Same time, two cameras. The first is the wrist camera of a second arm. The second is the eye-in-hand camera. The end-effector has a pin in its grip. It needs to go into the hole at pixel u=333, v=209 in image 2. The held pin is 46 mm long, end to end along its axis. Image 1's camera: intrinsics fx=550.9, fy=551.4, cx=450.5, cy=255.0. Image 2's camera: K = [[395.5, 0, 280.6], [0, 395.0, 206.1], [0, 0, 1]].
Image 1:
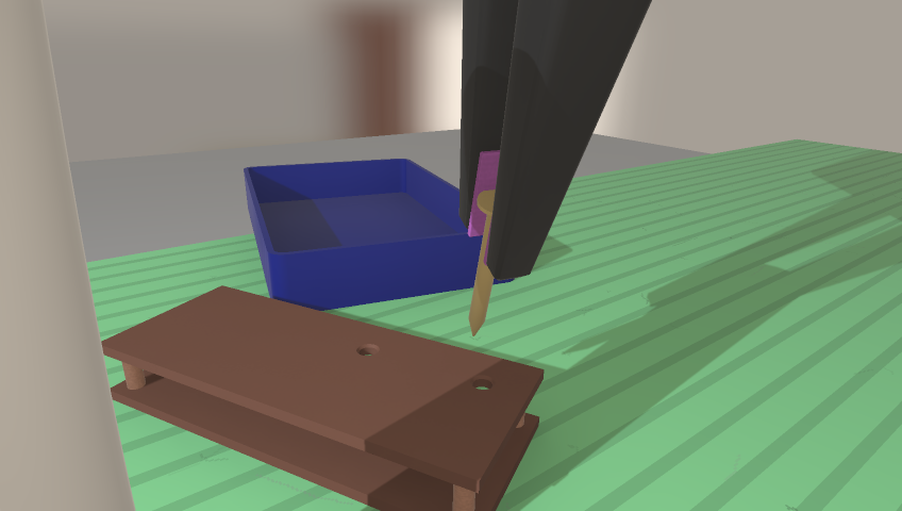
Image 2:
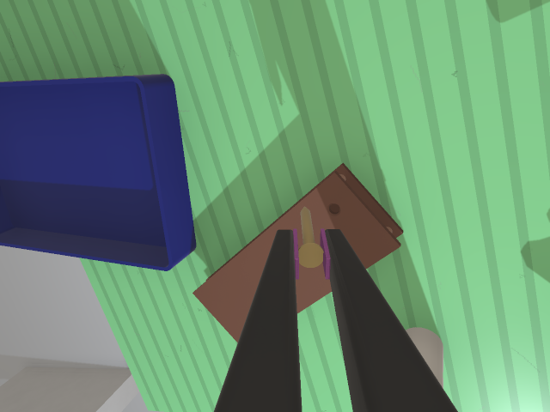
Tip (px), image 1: [473, 335]
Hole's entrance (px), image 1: [482, 382]
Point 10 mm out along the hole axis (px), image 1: [484, 349]
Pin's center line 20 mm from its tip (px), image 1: [483, 284]
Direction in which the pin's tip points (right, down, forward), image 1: [-0.10, 0.76, 0.65]
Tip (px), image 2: [304, 207]
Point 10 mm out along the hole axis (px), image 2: [328, 217]
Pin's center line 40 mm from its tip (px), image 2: [309, 248]
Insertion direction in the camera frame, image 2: [0.35, -0.34, 0.88]
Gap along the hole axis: 6.9 mm
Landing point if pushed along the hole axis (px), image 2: [308, 202]
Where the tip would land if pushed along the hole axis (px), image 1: [472, 356]
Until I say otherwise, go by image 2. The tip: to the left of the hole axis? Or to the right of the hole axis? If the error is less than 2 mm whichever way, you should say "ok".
Left
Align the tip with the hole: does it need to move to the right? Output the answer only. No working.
Yes
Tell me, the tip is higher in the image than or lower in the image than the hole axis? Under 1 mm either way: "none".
Higher
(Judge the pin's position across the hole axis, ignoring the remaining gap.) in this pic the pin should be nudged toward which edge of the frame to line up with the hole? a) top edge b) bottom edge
b
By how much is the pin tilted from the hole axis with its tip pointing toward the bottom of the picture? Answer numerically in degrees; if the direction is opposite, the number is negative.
-2
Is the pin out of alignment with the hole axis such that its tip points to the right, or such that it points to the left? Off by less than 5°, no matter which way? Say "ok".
Left
